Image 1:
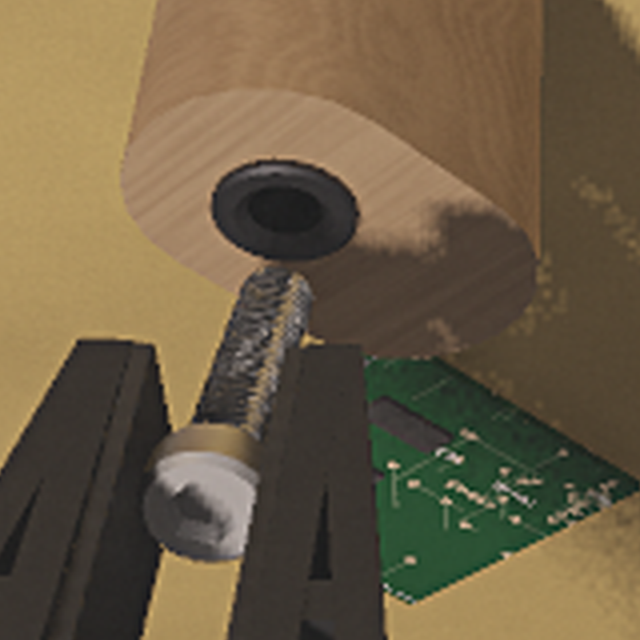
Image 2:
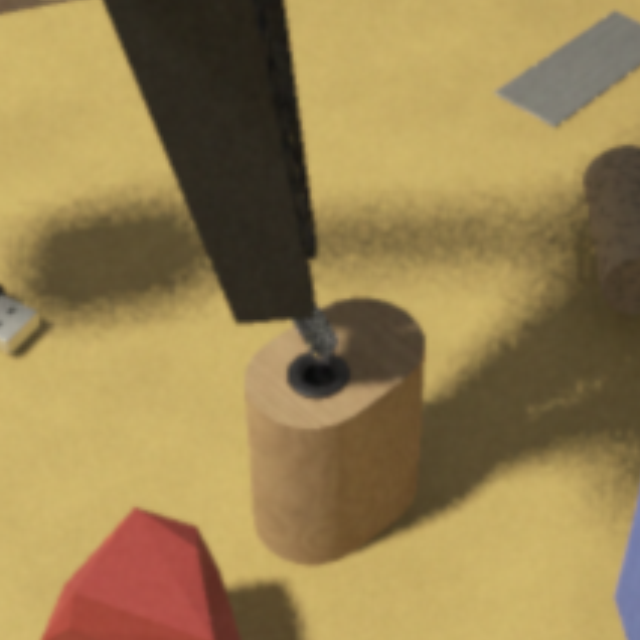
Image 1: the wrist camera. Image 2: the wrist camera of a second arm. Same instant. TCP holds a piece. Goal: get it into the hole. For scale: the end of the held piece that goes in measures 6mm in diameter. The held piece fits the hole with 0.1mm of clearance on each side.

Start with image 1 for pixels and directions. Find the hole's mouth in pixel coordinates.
(284, 218)
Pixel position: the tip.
(277, 295)
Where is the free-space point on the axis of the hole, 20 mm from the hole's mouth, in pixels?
(258, 413)
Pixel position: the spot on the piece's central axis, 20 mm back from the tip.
(231, 430)
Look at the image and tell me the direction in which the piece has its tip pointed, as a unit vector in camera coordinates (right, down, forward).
[-0.03, -0.46, 0.89]
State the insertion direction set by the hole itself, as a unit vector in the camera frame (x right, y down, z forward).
[-0.04, -0.76, 0.65]
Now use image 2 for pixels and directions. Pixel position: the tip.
(324, 345)
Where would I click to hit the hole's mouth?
(318, 371)
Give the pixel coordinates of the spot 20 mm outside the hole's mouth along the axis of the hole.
(316, 298)
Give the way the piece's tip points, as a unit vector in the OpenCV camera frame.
[0.44, 0.73, 0.51]
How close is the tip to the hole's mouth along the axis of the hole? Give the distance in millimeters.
7.3 mm
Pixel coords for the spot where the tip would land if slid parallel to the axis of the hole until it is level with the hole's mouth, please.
(324, 371)
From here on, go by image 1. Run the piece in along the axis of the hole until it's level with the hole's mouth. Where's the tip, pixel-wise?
(286, 229)
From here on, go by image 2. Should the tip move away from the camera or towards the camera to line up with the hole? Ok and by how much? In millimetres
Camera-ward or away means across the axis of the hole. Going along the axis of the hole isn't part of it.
0.0 mm
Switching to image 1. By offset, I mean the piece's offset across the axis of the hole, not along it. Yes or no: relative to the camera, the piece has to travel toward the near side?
Yes
